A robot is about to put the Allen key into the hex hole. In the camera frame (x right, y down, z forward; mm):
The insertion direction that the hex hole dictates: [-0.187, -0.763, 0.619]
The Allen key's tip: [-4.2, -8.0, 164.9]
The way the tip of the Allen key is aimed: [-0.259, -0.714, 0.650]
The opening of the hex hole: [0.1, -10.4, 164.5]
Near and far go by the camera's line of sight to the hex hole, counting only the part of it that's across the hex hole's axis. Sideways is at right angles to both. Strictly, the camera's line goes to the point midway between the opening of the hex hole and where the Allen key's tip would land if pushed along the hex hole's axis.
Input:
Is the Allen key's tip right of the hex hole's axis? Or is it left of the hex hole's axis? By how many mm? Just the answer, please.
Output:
4.7 mm left
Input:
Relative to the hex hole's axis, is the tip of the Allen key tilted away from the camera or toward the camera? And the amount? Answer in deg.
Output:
2° away
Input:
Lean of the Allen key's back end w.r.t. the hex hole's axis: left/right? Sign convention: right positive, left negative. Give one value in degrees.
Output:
+5
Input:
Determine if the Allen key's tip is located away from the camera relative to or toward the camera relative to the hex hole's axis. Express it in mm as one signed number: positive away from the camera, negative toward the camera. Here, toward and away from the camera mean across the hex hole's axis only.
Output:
+1.1
